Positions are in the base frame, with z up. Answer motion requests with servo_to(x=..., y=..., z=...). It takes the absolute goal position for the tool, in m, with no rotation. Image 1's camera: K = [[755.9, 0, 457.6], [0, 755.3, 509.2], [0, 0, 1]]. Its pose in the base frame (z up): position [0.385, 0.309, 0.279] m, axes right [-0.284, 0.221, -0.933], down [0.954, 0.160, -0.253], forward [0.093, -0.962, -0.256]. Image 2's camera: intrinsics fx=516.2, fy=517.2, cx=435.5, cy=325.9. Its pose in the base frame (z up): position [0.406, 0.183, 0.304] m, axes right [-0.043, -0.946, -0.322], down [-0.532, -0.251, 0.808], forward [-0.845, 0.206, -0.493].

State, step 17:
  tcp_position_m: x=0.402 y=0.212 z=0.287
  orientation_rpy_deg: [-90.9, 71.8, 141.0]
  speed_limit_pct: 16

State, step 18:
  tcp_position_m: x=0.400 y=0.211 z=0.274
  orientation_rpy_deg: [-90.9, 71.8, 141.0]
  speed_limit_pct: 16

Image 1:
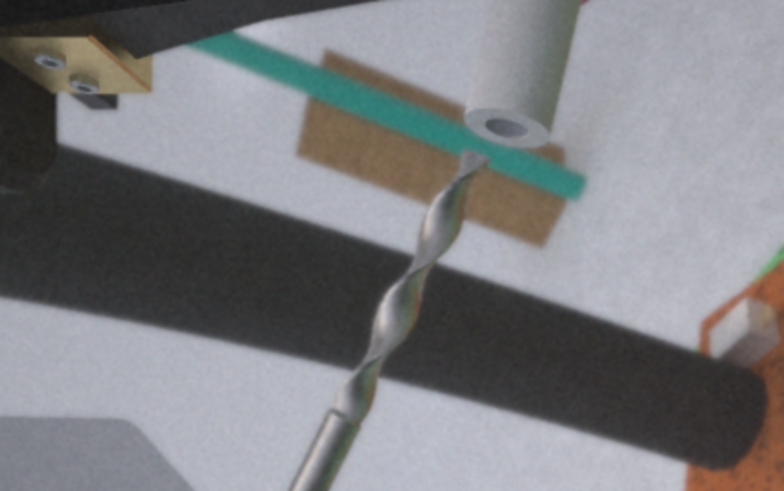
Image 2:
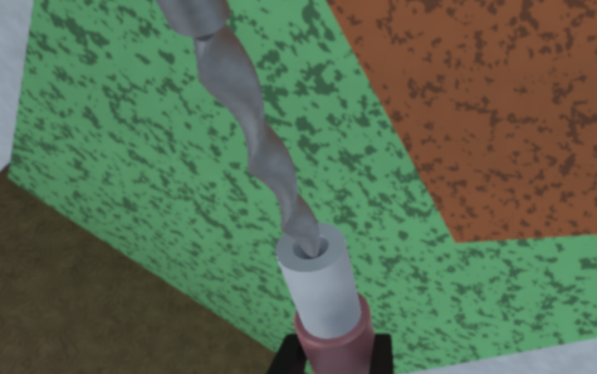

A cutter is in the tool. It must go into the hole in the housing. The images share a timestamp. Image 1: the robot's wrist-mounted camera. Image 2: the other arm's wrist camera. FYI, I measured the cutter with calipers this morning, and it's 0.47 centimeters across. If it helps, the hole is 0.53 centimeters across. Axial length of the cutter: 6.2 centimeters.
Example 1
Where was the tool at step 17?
x=0.402 y=0.212 z=0.287
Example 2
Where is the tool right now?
x=0.400 y=0.211 z=0.274
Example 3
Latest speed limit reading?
16%
